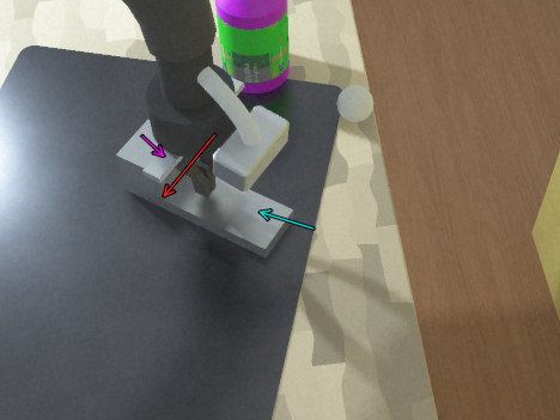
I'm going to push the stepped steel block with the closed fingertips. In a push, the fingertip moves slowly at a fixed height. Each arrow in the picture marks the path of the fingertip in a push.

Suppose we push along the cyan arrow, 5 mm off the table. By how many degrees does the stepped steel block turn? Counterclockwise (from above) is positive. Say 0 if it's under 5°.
0
